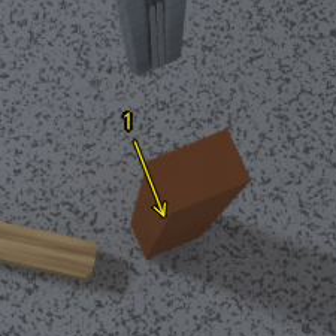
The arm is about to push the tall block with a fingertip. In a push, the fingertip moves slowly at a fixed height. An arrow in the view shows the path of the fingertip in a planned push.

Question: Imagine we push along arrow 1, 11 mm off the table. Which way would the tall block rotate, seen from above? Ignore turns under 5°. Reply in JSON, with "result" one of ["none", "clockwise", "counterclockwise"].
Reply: {"result": "none"}

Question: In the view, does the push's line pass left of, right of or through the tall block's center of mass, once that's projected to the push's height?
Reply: Through it

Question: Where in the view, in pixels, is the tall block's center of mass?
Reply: (178, 206)

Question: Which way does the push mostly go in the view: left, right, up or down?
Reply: down

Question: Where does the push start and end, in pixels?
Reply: From (134, 141) to (163, 215)
